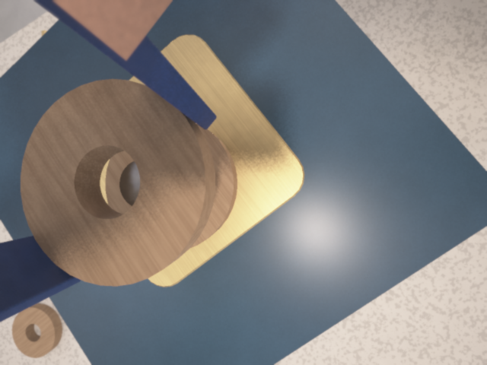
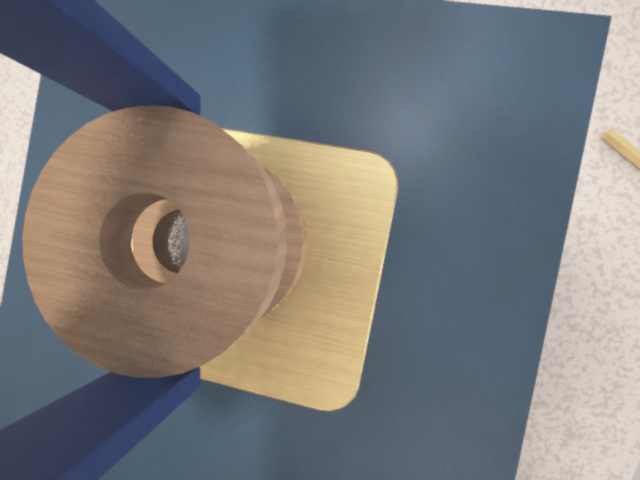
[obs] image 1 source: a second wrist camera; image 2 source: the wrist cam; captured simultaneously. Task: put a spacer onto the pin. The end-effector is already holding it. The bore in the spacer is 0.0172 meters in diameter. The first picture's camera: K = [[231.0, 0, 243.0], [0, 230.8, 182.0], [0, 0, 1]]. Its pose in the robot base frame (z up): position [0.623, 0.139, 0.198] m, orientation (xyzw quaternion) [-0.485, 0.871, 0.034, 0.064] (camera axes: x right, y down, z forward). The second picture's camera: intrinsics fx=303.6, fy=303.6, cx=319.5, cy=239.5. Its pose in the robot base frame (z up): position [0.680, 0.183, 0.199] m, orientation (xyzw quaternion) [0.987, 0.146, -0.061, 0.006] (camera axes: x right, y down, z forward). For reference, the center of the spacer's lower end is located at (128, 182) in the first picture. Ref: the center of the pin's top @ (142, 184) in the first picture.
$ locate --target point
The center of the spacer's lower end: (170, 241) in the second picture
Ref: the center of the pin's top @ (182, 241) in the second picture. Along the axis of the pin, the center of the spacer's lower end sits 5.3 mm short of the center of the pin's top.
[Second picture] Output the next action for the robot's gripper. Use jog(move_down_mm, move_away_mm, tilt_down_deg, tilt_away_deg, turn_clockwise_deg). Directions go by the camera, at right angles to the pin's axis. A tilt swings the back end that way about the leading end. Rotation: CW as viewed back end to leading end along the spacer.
jog(0.1, 0.7, 0, 1, 0)
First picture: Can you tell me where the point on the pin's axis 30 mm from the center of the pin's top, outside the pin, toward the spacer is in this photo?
(33, 184)
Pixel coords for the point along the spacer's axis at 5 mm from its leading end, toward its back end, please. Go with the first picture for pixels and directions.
(115, 182)
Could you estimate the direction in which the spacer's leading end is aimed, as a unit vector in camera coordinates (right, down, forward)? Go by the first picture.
[0.16, 0.01, 0.99]
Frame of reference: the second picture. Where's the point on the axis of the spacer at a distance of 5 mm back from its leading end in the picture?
(154, 240)
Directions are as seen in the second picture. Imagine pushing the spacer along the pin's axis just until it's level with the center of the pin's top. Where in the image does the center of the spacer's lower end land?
(185, 241)
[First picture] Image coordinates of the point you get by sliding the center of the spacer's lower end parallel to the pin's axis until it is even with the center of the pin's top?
(140, 182)
